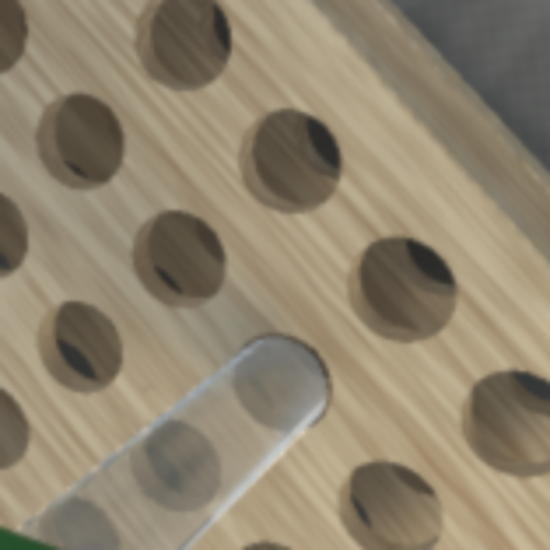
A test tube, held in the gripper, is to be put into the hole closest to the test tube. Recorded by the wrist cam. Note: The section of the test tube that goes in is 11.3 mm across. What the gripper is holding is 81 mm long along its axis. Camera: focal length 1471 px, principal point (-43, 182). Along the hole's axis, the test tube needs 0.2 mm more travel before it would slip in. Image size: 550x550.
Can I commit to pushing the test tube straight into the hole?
Yes. It's lined up and straight, so guide it straight in.
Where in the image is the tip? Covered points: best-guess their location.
(282, 382)
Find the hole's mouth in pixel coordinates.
(281, 382)
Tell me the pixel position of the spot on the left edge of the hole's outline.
(232, 373)
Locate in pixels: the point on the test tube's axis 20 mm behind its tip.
(217, 439)
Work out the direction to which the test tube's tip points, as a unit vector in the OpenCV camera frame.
[0.52, -0.19, 0.83]
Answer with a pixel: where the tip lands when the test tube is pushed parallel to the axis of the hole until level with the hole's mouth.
(282, 381)
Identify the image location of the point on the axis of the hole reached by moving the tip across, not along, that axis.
(281, 383)
